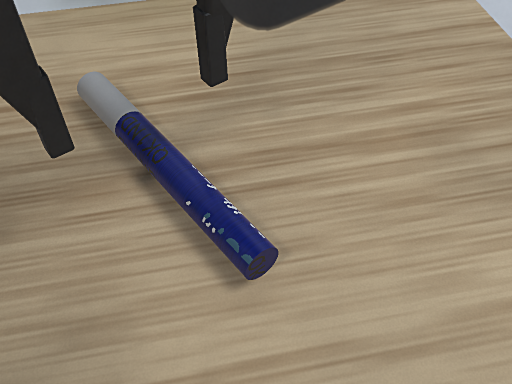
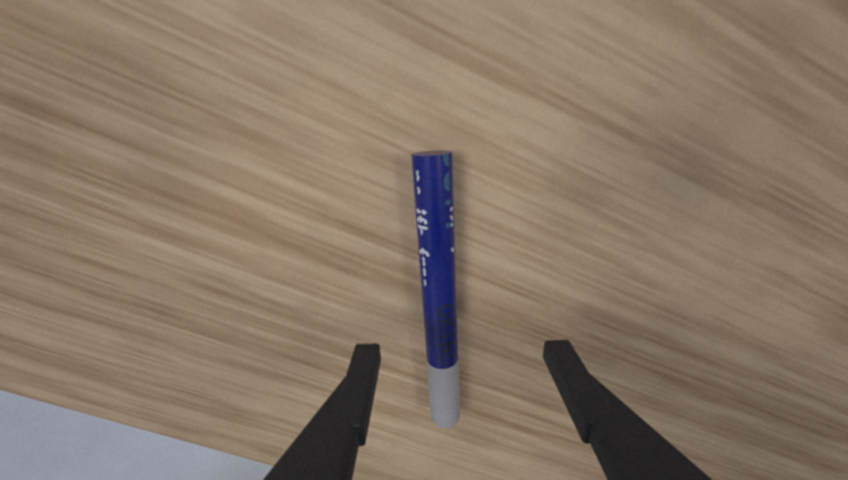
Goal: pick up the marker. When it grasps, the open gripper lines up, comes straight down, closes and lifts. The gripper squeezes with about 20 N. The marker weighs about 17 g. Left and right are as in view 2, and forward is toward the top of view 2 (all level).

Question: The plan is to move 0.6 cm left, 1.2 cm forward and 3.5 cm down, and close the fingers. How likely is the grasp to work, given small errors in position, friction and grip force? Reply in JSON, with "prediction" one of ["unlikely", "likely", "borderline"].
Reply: {"prediction": "likely"}

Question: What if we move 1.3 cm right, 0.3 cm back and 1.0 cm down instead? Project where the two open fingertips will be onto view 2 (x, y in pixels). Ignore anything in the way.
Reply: (417, 338) and (565, 335)
